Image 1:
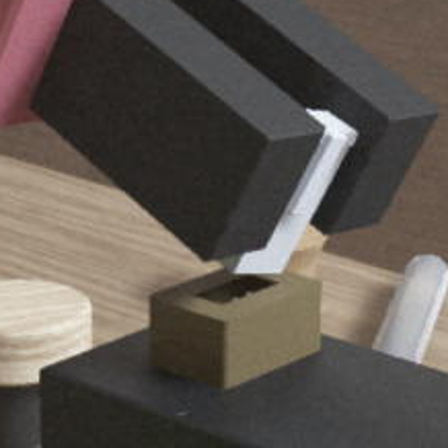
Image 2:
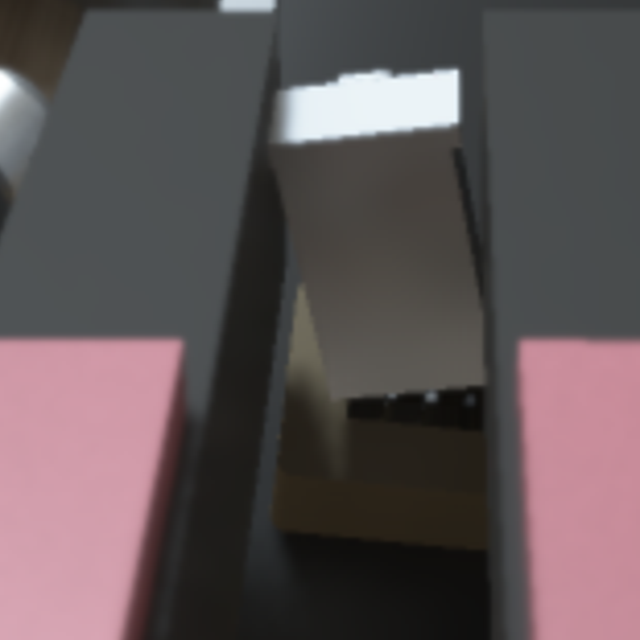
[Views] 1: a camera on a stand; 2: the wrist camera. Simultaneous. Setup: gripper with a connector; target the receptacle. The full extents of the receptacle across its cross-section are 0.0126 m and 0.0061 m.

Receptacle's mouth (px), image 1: (236, 289)
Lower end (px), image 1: (243, 264)
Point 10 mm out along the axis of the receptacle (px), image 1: (237, 223)
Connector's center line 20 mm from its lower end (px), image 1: (307, 144)
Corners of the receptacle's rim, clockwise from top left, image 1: (191, 295), (249, 273), (280, 282), (222, 305)
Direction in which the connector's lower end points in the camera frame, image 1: [-0.39, 0.79, 0.46]
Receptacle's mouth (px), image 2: (433, 387)
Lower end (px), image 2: (415, 366)
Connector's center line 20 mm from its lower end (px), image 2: (368, 151)
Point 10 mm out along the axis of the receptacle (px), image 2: (450, 326)
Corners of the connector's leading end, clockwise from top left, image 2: (337, 347), (496, 331), (496, 386), (332, 402)
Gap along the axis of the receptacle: 0.0033 m
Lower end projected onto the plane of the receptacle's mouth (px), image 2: (410, 386)
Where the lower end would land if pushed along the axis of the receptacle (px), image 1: (243, 286)
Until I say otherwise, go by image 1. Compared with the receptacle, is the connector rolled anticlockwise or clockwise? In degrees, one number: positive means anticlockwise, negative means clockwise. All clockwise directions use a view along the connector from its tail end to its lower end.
+2.1
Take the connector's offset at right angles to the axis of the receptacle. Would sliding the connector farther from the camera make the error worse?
Yes
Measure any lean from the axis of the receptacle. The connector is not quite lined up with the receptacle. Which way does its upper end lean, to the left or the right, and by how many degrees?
To the right, 25.6°
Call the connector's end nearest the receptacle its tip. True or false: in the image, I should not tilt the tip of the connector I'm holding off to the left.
True
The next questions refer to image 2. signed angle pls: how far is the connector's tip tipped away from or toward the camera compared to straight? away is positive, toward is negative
-17.0°
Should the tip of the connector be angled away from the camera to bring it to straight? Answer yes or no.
yes
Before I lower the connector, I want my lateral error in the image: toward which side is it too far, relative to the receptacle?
The left.
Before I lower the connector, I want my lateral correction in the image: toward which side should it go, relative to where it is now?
The right.
